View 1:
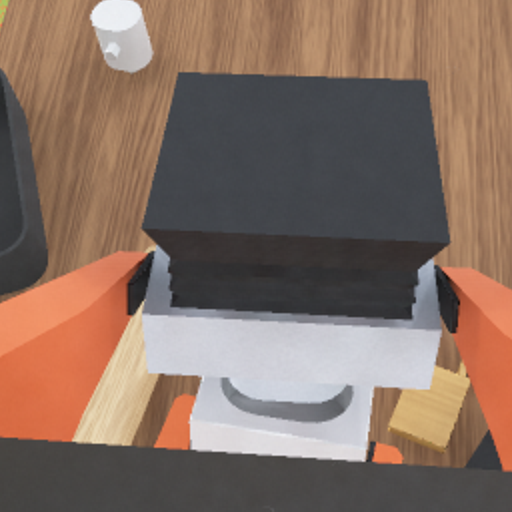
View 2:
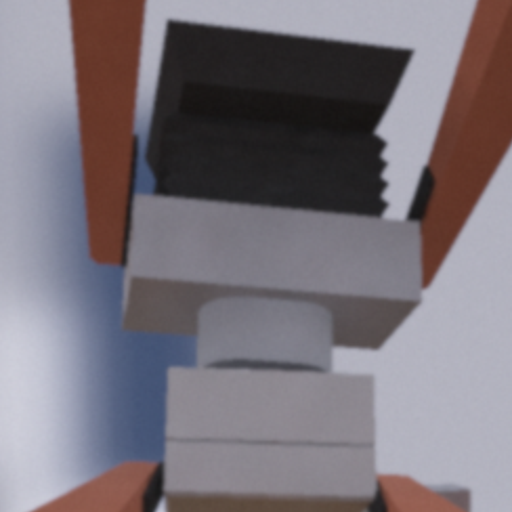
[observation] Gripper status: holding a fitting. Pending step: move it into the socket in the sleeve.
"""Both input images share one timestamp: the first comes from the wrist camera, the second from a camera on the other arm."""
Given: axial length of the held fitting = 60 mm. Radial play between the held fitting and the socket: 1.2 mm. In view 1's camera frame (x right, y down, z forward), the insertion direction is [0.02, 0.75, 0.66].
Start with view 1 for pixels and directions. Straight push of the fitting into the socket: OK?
No. Turn the fitting 7 deg clockwise, as seen from its tail end. Then push it straight in.
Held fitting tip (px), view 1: (287, 372)
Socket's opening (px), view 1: (286, 384)
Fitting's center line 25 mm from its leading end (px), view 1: (291, 290)
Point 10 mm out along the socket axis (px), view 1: (288, 353)
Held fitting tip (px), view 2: (264, 375)
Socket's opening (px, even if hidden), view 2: (264, 394)
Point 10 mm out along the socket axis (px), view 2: (265, 346)
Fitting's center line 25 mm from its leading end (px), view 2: (265, 259)
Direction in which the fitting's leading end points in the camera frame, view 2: [-0.02, 0.97, -0.24]
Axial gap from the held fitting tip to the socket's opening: 3.9 mm
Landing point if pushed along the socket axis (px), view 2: (264, 394)
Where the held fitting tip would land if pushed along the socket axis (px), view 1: (286, 384)
